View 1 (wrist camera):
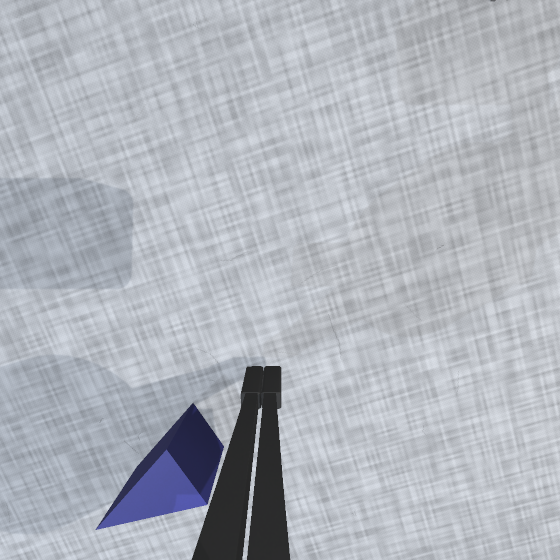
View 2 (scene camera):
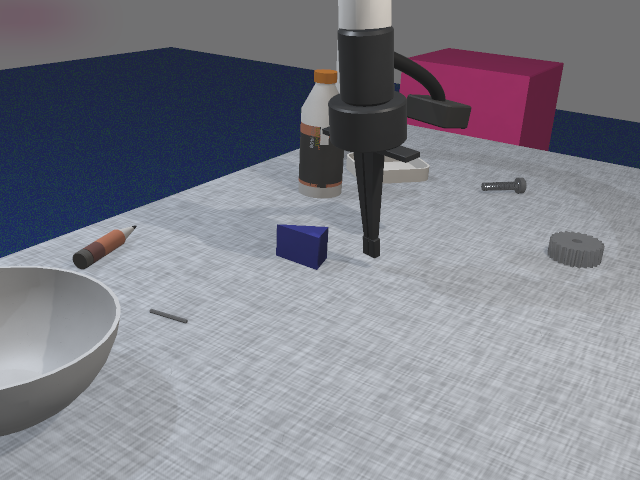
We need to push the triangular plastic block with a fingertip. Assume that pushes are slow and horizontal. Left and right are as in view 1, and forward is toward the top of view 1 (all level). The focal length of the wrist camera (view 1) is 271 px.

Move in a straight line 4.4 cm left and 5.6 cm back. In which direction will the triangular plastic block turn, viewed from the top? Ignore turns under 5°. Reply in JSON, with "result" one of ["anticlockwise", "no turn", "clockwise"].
{"result": "clockwise"}
